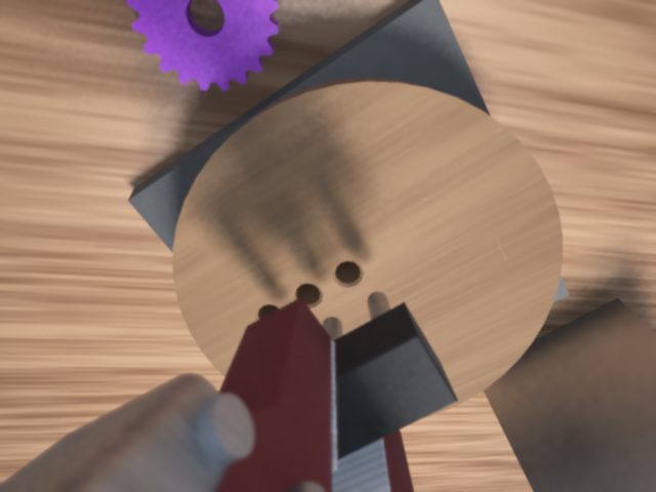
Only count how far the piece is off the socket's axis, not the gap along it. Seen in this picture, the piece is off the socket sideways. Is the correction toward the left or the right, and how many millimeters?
Toward the left, 6 mm
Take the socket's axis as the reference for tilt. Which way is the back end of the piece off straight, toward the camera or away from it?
Toward the camera, by 9°.
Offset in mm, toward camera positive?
-1 mm
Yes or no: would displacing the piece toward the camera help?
Yes
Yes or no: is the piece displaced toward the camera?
No
